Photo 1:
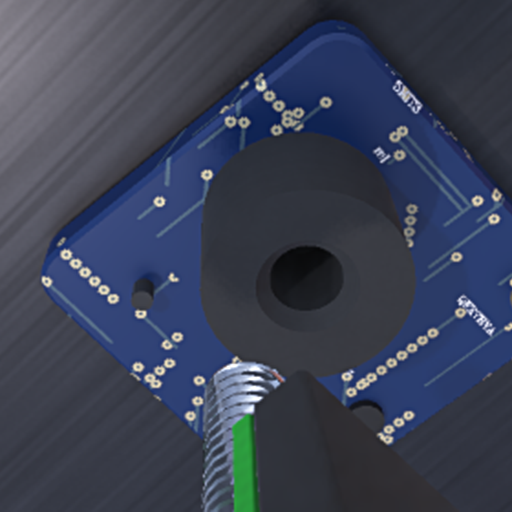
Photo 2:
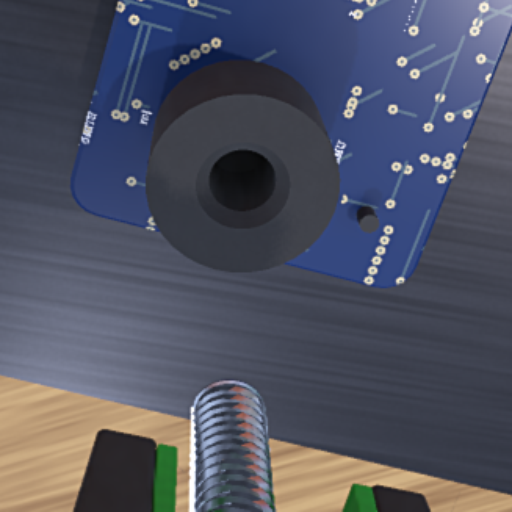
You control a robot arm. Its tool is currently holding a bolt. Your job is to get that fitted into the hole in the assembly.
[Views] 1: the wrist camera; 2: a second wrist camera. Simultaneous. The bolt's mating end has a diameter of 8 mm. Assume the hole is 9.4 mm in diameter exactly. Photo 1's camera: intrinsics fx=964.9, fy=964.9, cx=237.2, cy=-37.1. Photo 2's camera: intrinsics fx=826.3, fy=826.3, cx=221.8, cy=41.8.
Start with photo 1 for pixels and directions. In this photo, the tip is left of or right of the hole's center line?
Left
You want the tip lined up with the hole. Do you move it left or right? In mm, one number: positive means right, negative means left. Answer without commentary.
+7.7
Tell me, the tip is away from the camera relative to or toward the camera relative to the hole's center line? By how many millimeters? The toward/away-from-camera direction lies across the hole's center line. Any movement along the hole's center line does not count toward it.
9.6 mm toward
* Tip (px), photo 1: [246, 394]
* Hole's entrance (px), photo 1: [308, 287]
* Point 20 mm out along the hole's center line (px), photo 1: [325, 400]
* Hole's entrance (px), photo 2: [243, 186]
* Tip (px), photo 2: [228, 408]
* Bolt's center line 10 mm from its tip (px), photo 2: [231, 480]
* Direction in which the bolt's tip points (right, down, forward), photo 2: [-0.02, -0.27, 0.96]
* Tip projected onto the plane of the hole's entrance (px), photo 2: [222, 263]
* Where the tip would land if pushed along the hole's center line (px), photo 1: [239, 225]
